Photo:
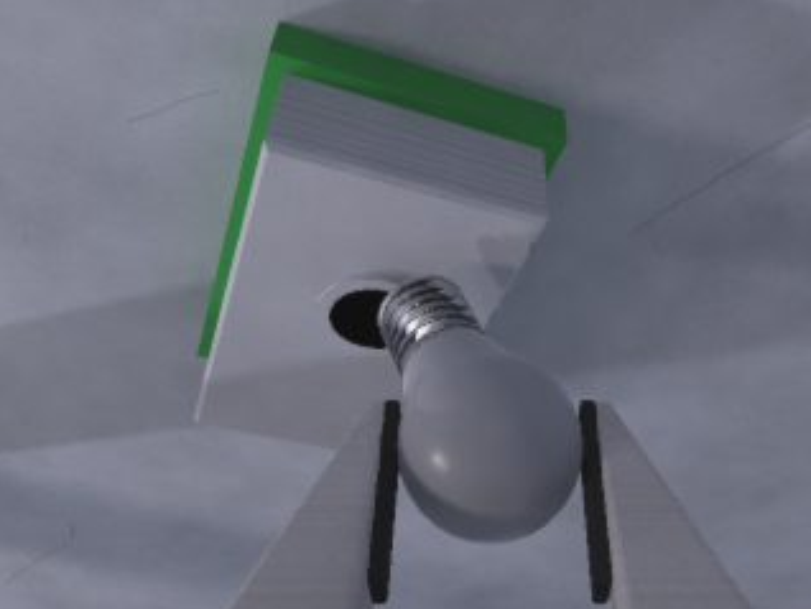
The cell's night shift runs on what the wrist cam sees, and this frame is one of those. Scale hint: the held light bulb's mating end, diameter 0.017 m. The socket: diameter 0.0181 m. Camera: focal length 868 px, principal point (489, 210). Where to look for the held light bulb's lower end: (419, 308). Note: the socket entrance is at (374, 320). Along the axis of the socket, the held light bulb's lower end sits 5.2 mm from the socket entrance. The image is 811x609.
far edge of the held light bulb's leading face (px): (418, 340)
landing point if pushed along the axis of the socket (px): (421, 288)

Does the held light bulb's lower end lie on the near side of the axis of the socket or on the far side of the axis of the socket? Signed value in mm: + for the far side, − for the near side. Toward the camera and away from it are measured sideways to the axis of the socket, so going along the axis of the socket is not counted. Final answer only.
-11

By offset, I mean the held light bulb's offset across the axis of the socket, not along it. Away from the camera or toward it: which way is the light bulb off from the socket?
toward
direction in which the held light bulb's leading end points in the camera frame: [-0.37, -0.51, 0.77]
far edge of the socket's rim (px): (372, 348)

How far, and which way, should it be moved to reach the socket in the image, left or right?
8 mm left

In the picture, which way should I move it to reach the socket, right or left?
left

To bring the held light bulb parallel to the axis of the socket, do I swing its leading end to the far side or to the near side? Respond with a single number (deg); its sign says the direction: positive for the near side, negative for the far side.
+12
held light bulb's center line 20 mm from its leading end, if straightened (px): (412, 398)
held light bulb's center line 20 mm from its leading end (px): (456, 379)
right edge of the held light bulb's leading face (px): (458, 303)
